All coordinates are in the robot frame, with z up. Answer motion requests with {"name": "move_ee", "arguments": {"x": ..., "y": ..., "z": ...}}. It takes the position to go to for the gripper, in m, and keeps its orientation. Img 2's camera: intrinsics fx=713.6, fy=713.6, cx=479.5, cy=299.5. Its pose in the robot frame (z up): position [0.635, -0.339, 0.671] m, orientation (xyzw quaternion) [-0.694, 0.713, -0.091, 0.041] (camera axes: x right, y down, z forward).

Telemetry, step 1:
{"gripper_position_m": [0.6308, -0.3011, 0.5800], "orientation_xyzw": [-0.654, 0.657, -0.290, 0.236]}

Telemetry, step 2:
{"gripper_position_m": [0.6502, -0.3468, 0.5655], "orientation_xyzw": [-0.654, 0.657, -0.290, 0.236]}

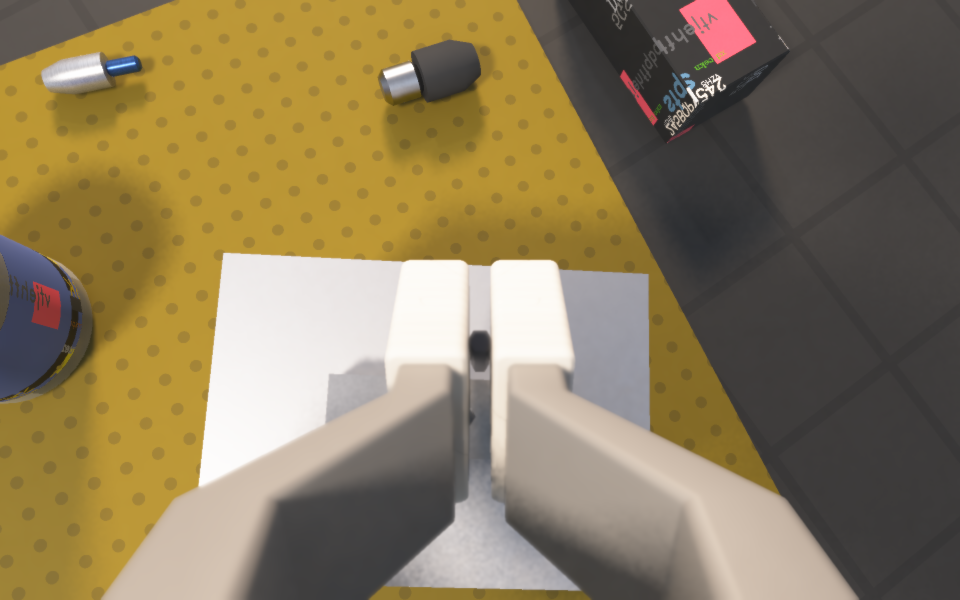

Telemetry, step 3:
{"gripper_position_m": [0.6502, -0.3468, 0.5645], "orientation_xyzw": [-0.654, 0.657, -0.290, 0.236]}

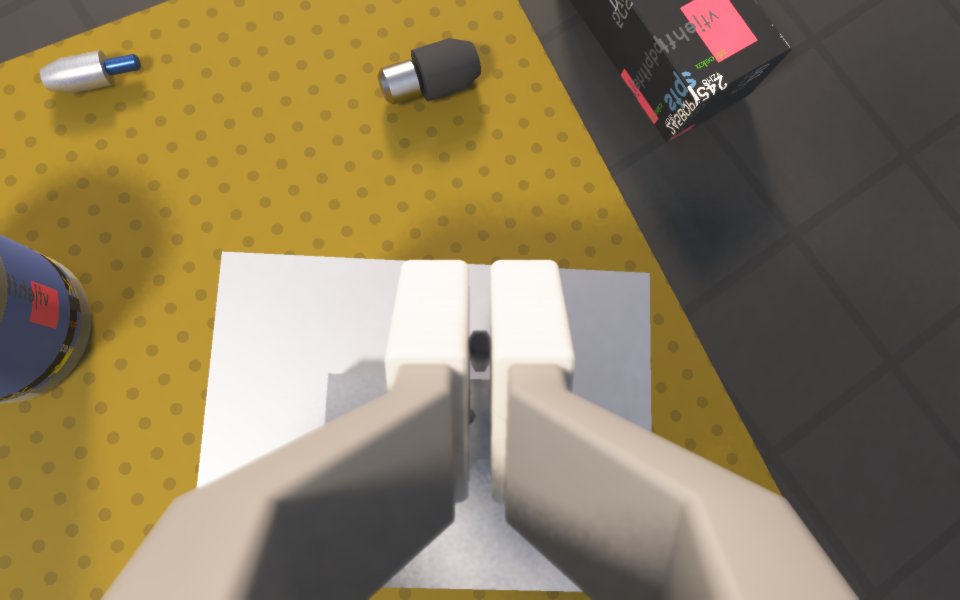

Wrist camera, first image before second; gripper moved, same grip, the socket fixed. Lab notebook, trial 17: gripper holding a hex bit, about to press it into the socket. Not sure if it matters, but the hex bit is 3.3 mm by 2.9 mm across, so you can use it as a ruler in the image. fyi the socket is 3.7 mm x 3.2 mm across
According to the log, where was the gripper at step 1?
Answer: [0.6308, -0.3011, 0.5800]
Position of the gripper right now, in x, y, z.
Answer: [0.6502, -0.3468, 0.5645]
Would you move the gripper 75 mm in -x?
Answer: {"name": "move_ee", "arguments": {"x": 0.5752, "y": -0.3468, "z": 0.5645}}
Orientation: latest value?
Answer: [-0.654, 0.657, -0.290, 0.236]
